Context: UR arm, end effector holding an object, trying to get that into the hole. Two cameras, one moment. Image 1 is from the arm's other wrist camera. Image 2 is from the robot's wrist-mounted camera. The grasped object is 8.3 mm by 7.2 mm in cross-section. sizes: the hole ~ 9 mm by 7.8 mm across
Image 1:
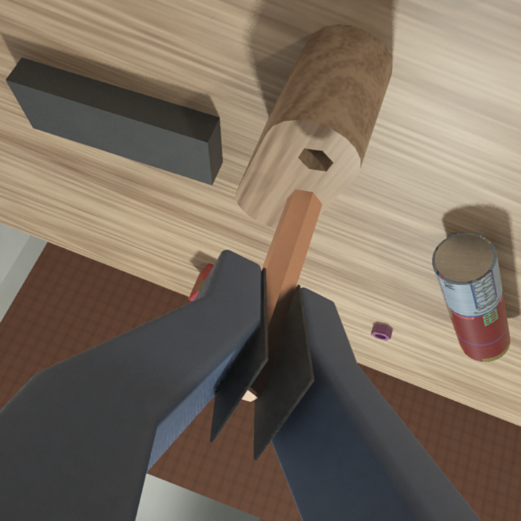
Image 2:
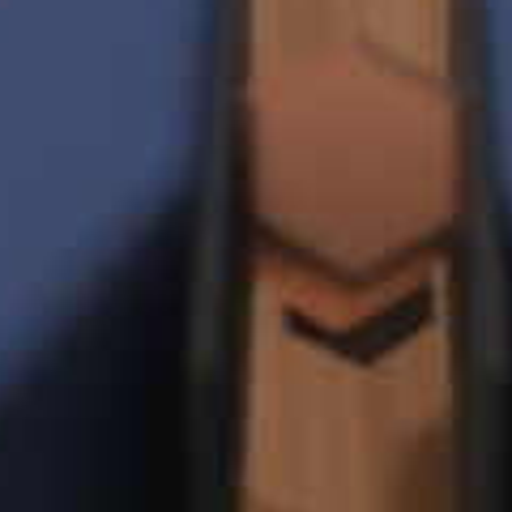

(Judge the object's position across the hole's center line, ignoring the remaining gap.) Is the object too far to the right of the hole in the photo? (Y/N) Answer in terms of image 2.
N

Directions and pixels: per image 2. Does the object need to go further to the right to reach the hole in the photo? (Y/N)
Y

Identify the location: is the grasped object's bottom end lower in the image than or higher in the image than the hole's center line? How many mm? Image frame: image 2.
lower, 0.3 mm

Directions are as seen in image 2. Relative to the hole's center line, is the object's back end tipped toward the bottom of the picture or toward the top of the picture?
down

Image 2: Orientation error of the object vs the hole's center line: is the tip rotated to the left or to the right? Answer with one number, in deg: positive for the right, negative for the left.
-1

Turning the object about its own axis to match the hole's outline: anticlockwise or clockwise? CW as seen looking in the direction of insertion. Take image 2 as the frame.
anticlockwise

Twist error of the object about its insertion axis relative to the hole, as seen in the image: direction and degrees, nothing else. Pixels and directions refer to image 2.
clockwise 5°
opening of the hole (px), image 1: (315, 160)
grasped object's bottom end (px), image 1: (305, 199)
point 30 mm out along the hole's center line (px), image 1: (274, 267)
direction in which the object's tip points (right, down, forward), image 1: [0.30, -0.80, 0.52]
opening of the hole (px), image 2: (358, 281)
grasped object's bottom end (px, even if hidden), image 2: (338, 243)
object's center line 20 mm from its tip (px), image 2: (344, 217)
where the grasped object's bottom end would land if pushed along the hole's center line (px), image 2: (339, 286)
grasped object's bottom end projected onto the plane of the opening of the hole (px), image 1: (319, 161)

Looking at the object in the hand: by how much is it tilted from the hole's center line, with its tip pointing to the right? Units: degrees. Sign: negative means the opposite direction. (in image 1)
-1
